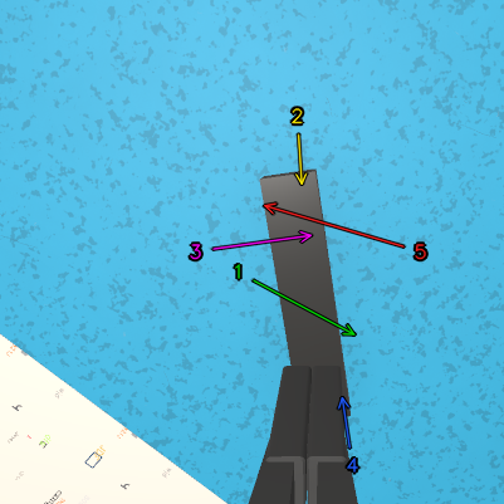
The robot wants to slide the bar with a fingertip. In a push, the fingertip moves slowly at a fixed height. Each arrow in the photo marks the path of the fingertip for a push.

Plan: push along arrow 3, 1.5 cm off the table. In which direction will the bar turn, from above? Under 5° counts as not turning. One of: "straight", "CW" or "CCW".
CW
